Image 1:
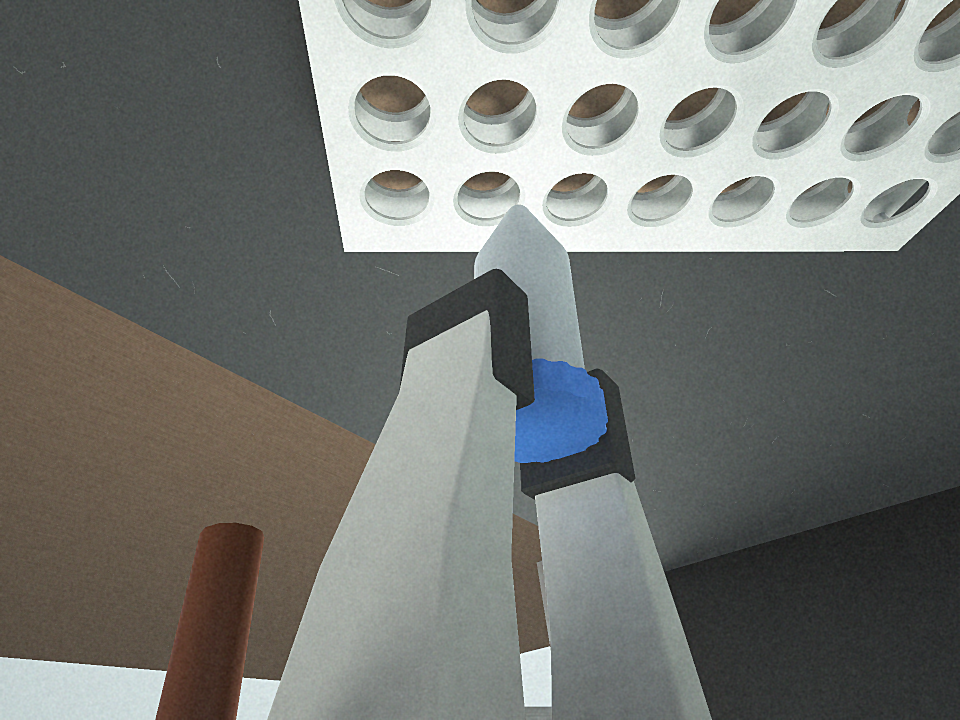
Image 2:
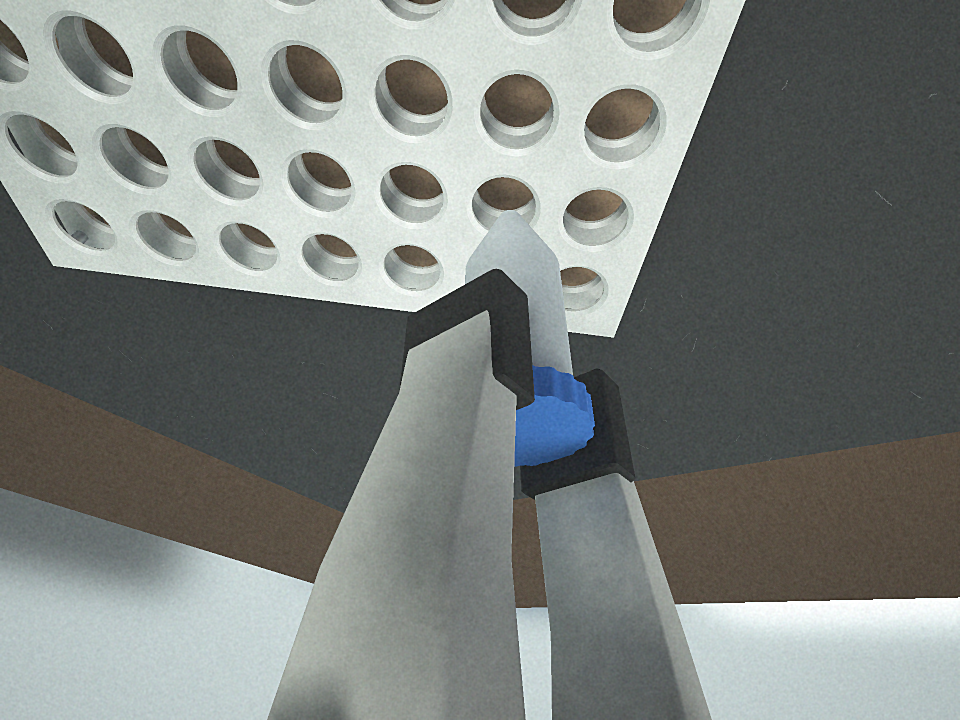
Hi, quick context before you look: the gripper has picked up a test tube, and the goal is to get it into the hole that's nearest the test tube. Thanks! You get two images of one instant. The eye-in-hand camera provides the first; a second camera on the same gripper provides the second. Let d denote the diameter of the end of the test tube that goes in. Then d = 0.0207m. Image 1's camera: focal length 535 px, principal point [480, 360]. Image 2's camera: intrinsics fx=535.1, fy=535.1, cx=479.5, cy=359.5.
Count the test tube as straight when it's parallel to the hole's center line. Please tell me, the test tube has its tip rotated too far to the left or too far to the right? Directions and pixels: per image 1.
Too far to the right.
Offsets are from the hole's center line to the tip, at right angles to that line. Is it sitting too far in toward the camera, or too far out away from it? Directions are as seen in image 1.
Too far in toward the camera
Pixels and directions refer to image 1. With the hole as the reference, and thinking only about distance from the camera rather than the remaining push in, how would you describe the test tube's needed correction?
Further from the camera
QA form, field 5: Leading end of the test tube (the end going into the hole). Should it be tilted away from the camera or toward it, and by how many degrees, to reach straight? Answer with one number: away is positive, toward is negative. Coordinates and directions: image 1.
-7°
